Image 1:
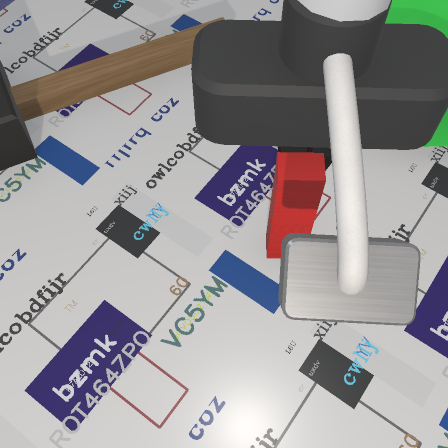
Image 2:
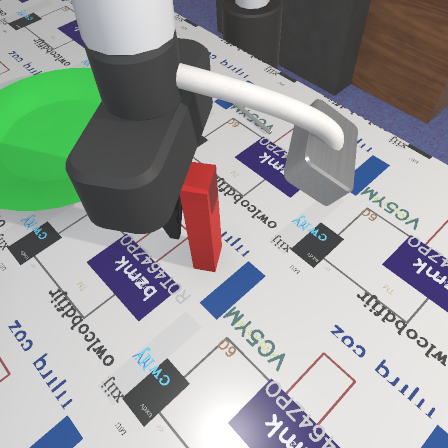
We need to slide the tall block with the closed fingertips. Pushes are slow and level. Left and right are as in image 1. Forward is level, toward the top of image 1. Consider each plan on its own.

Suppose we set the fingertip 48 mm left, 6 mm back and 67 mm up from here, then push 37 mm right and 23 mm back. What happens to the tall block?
It starts to tip over.

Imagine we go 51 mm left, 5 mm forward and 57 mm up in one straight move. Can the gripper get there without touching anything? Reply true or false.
true
